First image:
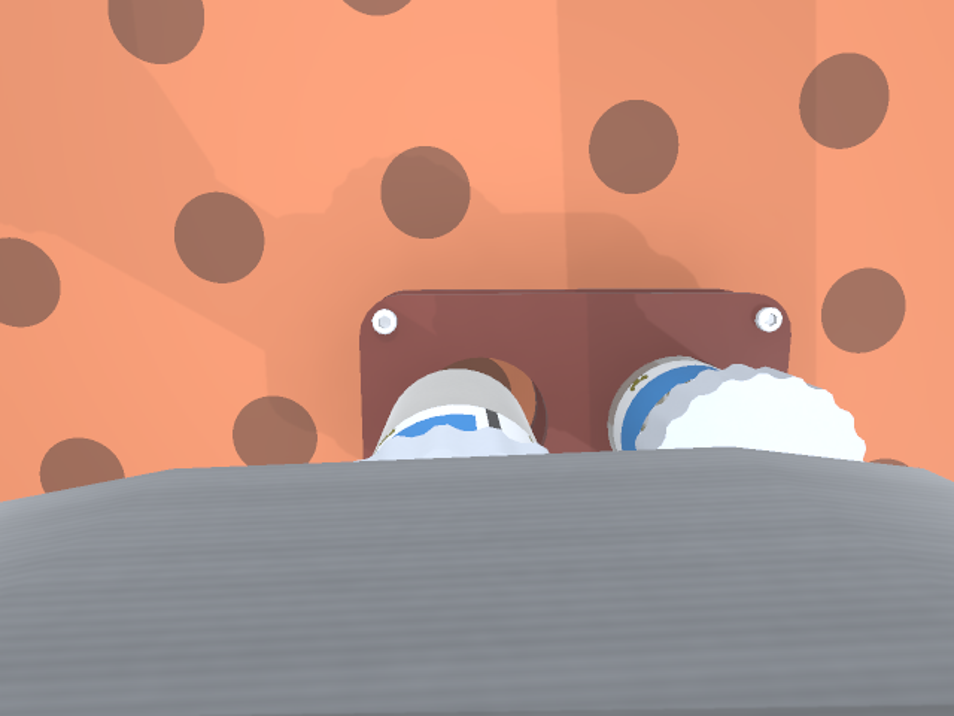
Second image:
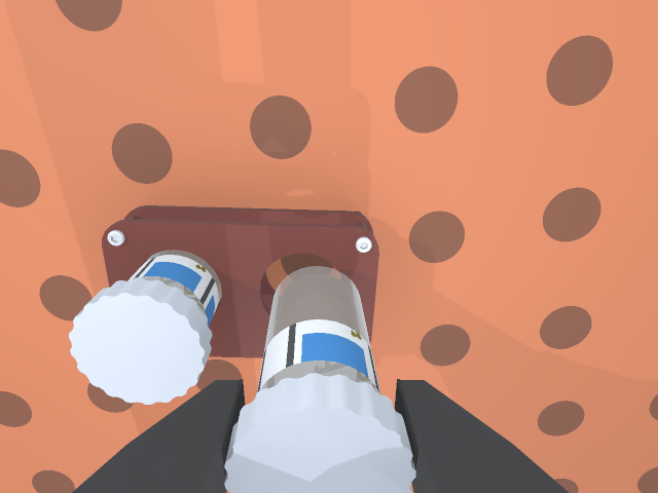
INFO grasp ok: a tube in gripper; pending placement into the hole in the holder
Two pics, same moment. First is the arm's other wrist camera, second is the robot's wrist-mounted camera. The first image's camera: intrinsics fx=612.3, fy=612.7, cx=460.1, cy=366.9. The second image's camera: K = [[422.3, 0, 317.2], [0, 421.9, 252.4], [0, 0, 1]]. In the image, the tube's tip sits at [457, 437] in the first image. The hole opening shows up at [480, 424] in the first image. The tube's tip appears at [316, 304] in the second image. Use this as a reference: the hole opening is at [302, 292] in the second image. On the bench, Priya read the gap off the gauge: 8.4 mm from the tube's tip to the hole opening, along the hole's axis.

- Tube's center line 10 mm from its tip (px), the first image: [457, 452]
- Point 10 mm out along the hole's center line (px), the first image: [482, 438]
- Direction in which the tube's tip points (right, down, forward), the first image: [-0.01, -0.17, 0.99]
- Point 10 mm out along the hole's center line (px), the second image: [300, 307]
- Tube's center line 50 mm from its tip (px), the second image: [319, 421]
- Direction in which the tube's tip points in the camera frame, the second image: [-0.01, -0.40, 0.92]
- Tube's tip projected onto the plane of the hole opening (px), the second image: [316, 292]
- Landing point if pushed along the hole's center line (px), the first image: [456, 426]
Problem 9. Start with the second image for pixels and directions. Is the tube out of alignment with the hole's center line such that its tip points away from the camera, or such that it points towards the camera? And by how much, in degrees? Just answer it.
Towards, 1°
